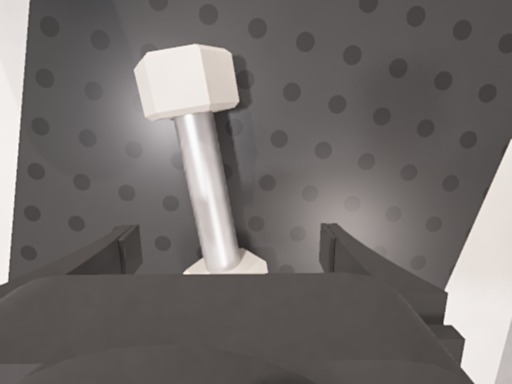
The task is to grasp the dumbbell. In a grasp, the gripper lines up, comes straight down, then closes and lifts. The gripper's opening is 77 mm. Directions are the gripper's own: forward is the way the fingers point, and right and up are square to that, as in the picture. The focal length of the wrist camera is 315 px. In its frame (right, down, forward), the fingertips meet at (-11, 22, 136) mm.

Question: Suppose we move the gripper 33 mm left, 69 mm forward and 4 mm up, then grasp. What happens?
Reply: It's held firmly, and lifts cleanly.

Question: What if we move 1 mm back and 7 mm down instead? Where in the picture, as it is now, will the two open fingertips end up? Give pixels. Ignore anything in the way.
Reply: (142, 260) and (319, 258)

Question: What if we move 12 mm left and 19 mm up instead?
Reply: (108, 201) and (292, 200)

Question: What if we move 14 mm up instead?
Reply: (138, 213) and (320, 212)

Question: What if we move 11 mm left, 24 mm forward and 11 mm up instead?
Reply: (134, 204) and (289, 203)

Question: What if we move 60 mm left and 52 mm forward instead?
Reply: (69, 209) and (200, 208)

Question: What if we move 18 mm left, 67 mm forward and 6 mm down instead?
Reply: (150, 211) and (270, 210)

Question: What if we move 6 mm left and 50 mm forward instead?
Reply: (159, 210) and (291, 209)

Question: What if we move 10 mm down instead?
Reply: (143, 264) and (318, 263)
